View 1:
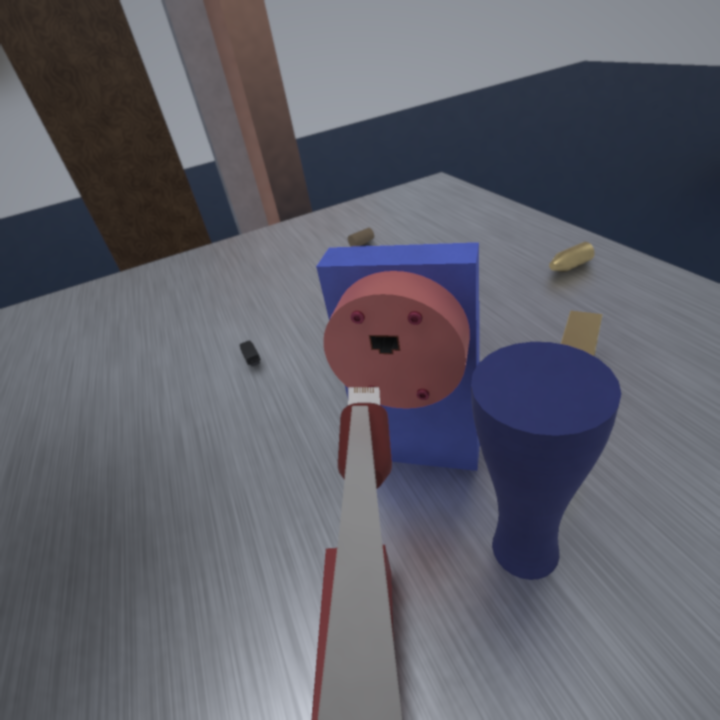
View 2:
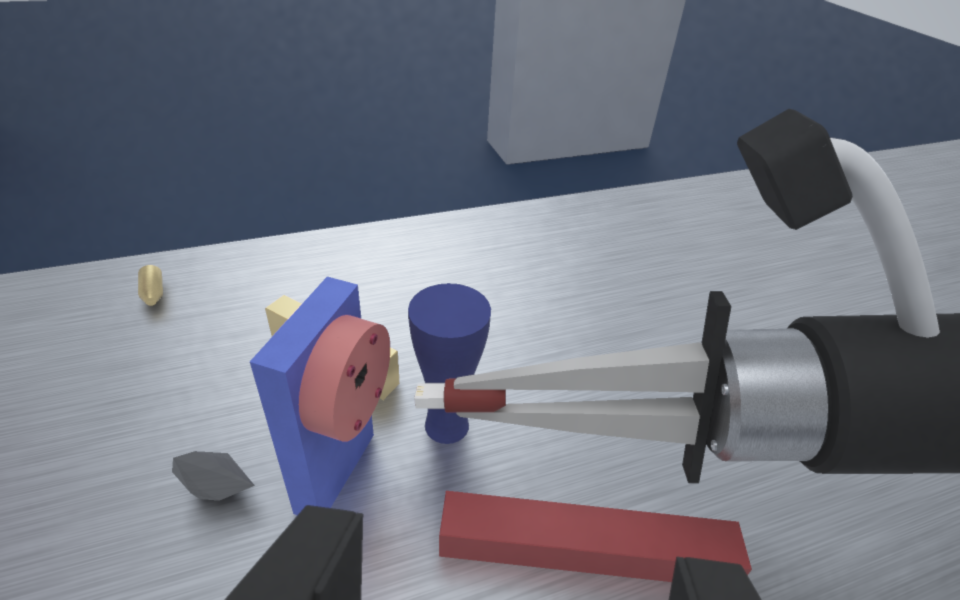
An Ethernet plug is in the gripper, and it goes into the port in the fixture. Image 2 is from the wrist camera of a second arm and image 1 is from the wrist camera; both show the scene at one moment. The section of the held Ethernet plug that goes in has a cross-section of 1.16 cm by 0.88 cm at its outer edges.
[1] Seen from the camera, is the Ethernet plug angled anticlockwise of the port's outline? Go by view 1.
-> No

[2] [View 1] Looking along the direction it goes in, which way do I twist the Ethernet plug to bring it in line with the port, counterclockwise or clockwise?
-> Twist it 8° counterclockwise.

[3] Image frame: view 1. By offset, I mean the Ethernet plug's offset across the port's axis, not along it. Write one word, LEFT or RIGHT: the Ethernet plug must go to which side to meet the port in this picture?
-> RIGHT

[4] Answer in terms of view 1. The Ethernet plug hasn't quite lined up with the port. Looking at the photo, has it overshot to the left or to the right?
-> It has overshot to the left.

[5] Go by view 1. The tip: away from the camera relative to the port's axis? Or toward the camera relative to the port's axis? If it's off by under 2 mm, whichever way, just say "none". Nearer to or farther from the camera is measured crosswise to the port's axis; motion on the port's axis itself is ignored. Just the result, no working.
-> none

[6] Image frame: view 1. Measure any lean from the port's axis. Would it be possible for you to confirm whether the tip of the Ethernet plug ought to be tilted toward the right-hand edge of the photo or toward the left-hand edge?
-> It ought to be tilted toward the right-hand edge.

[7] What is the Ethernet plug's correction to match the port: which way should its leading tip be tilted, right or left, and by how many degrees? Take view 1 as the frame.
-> Right, 12 degrees

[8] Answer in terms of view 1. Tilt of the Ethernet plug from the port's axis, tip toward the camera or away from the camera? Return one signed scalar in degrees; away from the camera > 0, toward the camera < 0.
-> 13

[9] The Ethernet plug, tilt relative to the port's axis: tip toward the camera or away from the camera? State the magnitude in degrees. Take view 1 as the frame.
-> away, 13°

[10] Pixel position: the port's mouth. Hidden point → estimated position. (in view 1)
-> (384, 342)

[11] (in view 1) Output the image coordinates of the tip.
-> (363, 394)

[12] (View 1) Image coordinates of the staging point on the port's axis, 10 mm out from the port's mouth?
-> (379, 357)

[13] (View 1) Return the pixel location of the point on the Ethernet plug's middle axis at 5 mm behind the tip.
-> (363, 401)

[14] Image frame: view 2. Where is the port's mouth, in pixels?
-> (361, 375)

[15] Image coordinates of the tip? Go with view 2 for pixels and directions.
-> (416, 395)

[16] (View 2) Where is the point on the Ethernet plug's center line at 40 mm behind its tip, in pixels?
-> (495, 395)

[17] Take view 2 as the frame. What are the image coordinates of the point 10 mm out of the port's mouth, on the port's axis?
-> (378, 381)

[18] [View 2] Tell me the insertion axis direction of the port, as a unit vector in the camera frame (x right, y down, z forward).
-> [-0.95, -0.24, 0.22]

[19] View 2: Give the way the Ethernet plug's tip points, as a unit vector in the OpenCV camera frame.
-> [-1.00, 0.02, 0.08]

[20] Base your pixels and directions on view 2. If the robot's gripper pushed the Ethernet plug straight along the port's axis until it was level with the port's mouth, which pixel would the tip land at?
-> (360, 378)

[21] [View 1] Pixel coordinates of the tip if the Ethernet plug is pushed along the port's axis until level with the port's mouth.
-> (382, 344)
